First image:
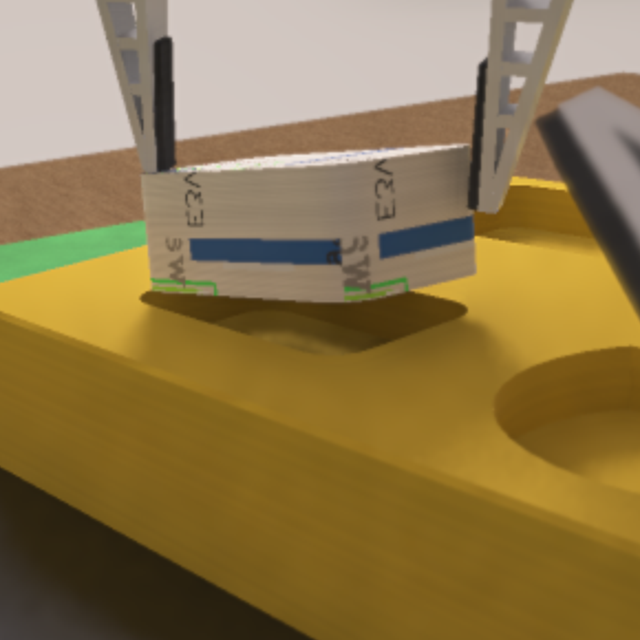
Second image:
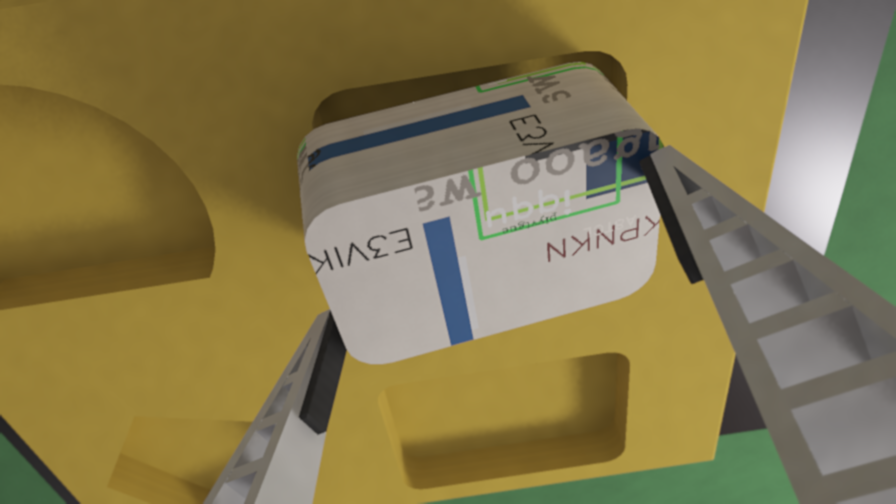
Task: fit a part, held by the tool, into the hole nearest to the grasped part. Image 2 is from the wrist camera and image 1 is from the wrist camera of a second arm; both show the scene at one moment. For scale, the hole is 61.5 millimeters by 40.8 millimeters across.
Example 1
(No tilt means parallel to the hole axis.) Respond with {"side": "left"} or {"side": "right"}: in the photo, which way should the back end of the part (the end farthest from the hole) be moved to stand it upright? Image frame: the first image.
{"side": "right"}

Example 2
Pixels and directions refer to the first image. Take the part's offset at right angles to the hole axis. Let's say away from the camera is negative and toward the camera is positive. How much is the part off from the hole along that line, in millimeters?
+2.3 mm

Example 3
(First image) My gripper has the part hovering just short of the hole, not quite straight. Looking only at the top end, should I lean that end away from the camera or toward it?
Toward the camera.

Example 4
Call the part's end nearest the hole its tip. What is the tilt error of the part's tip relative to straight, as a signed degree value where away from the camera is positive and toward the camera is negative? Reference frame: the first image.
-8°

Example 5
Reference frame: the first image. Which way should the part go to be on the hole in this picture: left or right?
left
